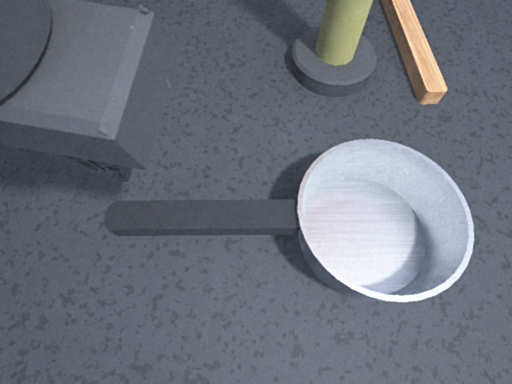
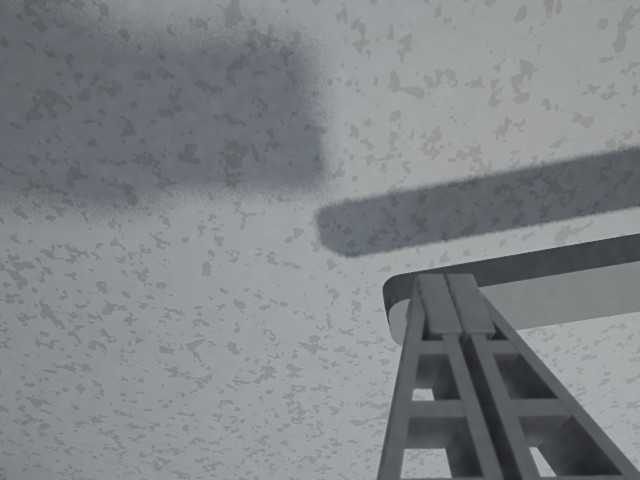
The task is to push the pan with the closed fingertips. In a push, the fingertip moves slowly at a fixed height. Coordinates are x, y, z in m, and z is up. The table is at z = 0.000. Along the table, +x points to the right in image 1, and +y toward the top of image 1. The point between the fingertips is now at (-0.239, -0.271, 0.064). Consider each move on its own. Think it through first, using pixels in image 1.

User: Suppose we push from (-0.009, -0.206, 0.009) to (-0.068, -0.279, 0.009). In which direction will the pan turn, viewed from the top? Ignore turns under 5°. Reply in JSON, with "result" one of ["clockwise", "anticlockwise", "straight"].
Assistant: Center of mass: (356, 225)
Path: (401, 141) to (348, 213)
Looking along the push, its line passes 0.011 m right of the center of mass.
Pushing on the right turns it counterclockwise.
Answer: {"result": "anticlockwise"}

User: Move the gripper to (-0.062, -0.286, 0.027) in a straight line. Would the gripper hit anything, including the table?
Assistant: Path of the gripper's tip: (122, 168) to (364, 212)
Height above the table: 0.064 m to 0.027 m
After 0.082 m, a finger hits the pan at (244, 202).
Answer: Yes.

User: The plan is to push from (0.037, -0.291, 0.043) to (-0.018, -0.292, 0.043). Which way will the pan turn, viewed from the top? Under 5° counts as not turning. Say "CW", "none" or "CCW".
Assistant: Center of mass: (356, 225)
Path: (504, 211) to (431, 211)
Looking along the push, its line passes 0.002 m right of the center of mass.
That leaves almost no lever to turn it.
Answer: none

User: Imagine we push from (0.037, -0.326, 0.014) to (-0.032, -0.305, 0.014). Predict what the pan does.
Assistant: Center of mass: (356, 225)
Path: (493, 267) to (399, 241)
Looking along the push, its line passes 0.001 m left of the center of mass.
That leaves almost no lever to turn it.
Answer: It slides along with almost no turn.
